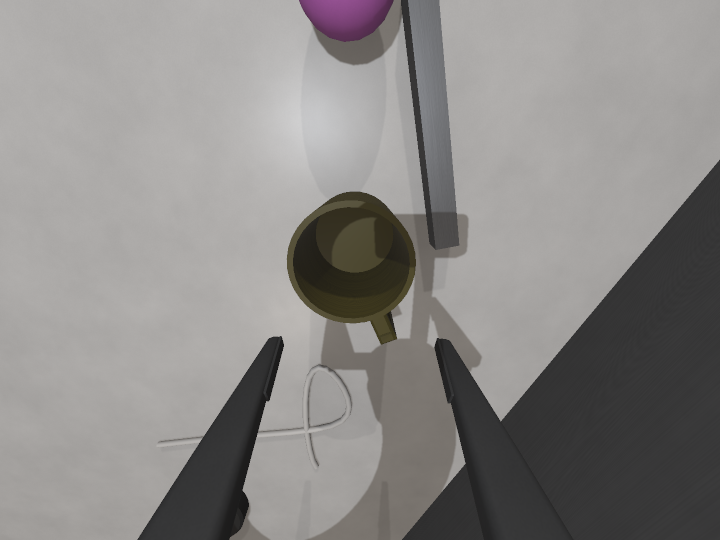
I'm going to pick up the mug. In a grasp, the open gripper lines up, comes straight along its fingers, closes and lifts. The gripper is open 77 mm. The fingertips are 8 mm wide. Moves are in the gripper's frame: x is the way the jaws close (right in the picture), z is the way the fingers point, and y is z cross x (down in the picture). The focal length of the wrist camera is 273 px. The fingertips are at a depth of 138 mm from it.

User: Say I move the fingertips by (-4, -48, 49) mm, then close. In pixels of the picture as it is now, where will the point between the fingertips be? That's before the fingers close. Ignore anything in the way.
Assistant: (354, 209)

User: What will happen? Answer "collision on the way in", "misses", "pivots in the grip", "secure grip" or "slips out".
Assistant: slips out

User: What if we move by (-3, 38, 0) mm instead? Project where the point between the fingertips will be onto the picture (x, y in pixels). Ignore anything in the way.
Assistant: (353, 380)

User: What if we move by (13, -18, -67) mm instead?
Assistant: (403, 503)
